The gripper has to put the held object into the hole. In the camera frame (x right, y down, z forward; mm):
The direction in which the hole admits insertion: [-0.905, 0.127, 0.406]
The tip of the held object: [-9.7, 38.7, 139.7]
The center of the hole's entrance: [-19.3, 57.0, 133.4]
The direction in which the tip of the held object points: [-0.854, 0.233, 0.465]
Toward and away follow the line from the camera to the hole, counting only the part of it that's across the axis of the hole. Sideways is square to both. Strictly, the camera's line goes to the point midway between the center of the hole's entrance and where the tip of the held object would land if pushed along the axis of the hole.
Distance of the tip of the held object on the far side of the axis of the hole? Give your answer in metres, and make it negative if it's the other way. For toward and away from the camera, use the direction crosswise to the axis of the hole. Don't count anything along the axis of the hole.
0.004
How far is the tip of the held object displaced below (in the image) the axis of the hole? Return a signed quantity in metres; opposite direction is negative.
-0.019
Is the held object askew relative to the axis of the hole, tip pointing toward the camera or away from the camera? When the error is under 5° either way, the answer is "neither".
Away
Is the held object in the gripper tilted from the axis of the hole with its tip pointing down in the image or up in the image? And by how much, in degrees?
Down, 5°
